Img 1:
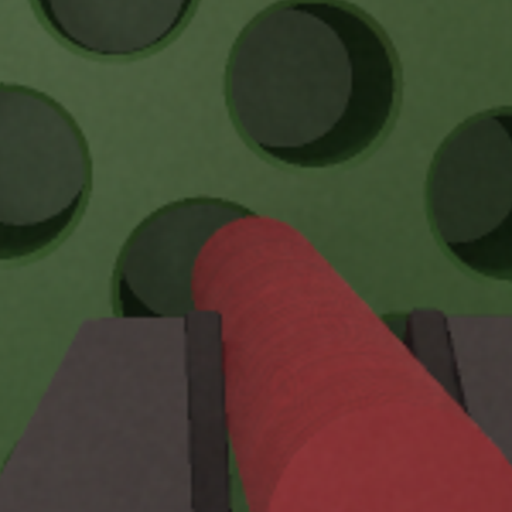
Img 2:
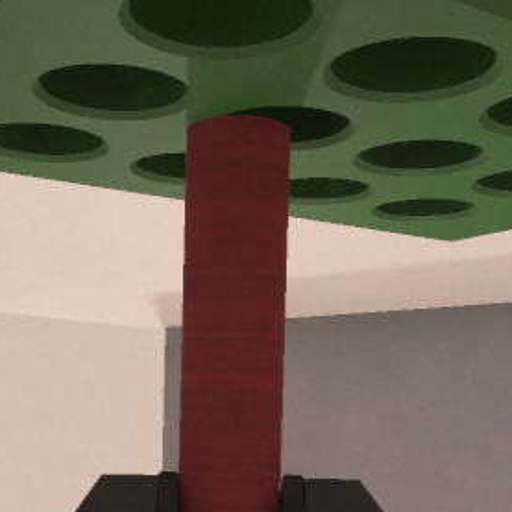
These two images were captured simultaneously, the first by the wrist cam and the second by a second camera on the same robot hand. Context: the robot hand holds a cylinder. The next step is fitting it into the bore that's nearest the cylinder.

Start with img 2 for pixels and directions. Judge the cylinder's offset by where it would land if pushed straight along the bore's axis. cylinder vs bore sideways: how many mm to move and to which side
4.9 mm, right
